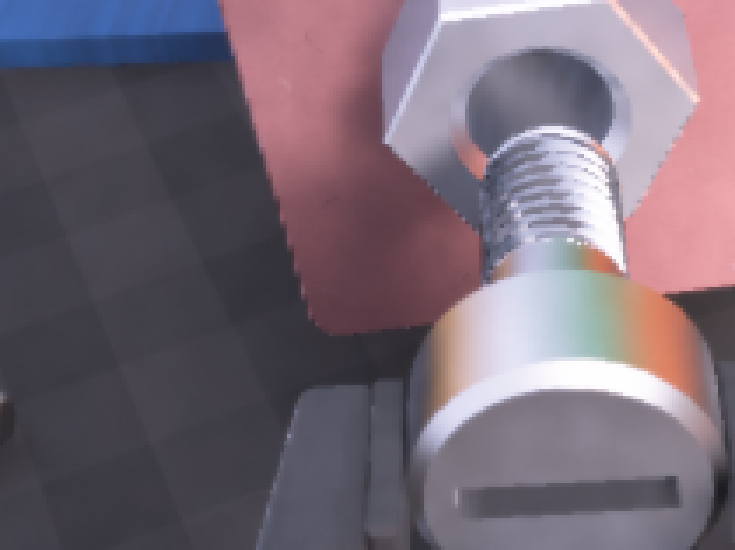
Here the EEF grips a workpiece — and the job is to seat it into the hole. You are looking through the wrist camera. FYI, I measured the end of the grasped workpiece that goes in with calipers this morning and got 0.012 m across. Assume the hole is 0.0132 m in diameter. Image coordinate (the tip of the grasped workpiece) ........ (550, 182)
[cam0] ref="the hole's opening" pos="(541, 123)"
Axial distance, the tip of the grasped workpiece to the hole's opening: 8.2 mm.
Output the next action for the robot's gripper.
Tilt the workpiece's rear end 5° away from the camera, pivoting on its tip. Then slide it straight in.
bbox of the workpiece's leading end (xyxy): [482, 123, 616, 237]
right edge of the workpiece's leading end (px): (617, 176)
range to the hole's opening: 17.0 cm
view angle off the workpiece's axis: 34°
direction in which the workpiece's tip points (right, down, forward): [-0.04, -0.68, 0.73]
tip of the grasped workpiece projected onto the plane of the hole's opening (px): (543, 123)
